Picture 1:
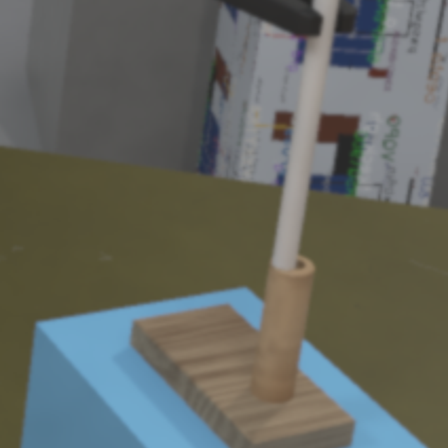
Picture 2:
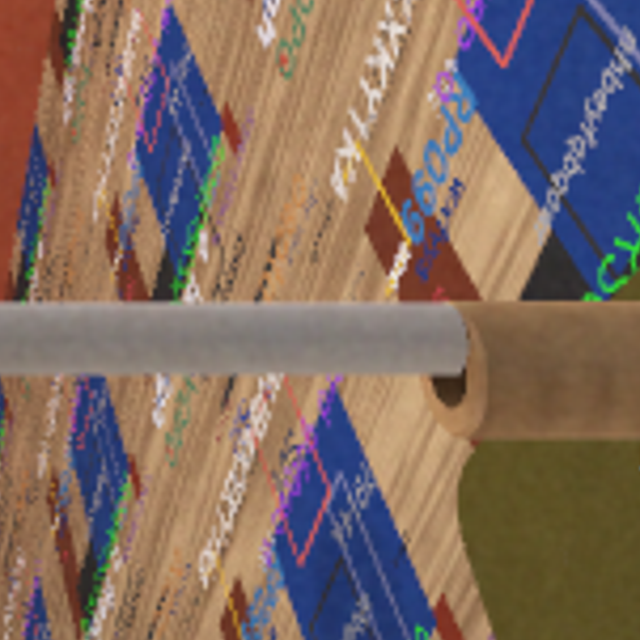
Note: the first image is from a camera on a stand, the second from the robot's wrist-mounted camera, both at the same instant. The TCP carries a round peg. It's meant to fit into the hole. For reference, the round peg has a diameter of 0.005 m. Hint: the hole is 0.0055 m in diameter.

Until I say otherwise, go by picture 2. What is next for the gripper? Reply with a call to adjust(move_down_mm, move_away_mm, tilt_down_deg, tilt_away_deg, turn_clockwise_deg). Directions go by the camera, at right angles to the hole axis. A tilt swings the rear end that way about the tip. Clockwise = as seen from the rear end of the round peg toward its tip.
adjust(2.0, 1.0, 0, 0, 0)
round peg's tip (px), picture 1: [283, 264]
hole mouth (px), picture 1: [292, 263]
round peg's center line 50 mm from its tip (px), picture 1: [319, 40]
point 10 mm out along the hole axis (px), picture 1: [299, 220]
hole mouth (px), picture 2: [447, 368]
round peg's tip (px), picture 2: [449, 339]
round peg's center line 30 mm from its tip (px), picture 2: [23, 339]
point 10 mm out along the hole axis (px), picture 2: [306, 368]
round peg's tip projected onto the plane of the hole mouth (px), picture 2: [451, 339]
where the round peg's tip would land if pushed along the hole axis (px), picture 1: [283, 265]
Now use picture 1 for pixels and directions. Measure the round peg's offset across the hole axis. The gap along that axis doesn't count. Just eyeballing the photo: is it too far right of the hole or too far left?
It's too far left.
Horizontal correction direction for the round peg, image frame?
right
